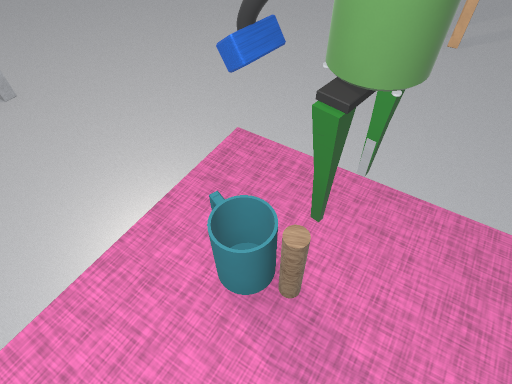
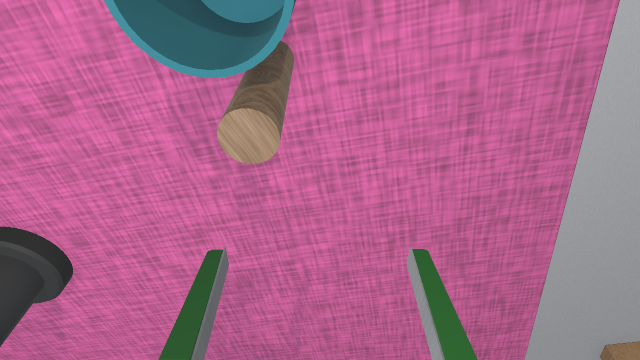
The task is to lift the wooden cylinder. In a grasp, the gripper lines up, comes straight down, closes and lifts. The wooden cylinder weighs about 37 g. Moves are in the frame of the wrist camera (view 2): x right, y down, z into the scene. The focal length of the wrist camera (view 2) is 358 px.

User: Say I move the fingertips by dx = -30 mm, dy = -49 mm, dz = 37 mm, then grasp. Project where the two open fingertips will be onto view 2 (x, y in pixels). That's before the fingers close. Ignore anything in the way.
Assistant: (182, 129) and (321, 129)

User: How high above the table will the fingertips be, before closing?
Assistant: 103 mm

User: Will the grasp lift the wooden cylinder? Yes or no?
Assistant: Yes
